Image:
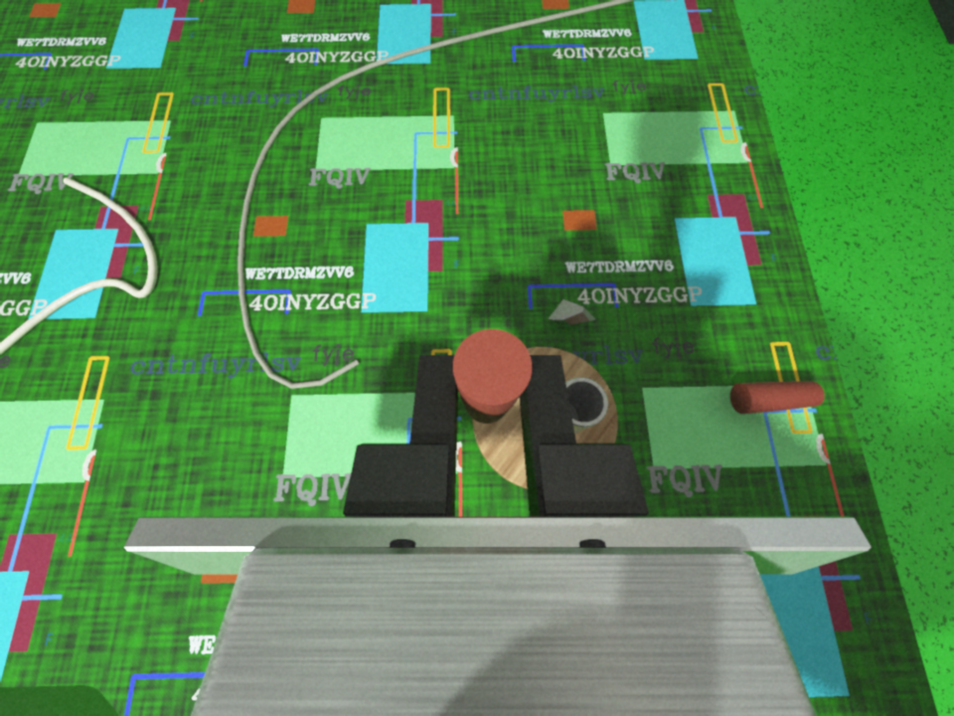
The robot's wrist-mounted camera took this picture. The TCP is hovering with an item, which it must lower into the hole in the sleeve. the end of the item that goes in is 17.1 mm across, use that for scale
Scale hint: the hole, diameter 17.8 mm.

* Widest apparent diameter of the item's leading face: 44 px
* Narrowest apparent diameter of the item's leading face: 43 px
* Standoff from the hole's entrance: 34.8 mm
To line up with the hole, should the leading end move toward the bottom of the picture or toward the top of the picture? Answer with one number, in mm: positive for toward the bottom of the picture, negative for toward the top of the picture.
-6.7
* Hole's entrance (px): (583, 401)
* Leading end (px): (486, 401)
